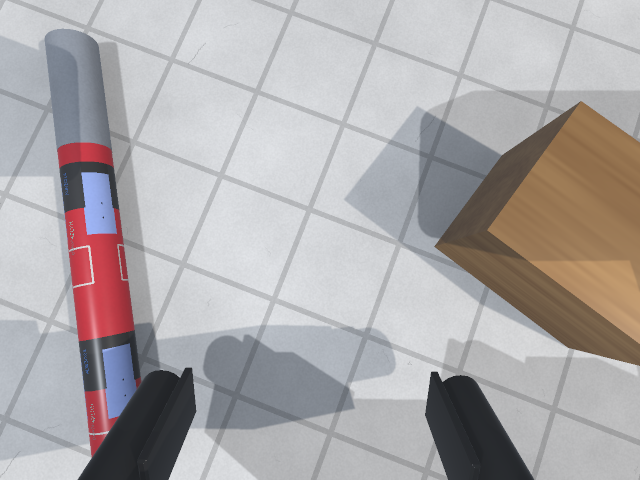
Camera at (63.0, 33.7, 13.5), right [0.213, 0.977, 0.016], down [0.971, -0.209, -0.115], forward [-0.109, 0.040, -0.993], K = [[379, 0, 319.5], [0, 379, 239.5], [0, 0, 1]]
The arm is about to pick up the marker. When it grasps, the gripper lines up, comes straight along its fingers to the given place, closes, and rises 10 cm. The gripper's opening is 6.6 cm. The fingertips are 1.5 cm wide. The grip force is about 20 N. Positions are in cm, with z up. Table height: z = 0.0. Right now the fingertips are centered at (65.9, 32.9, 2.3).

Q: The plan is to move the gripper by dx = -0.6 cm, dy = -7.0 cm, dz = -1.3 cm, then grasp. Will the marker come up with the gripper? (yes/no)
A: yes
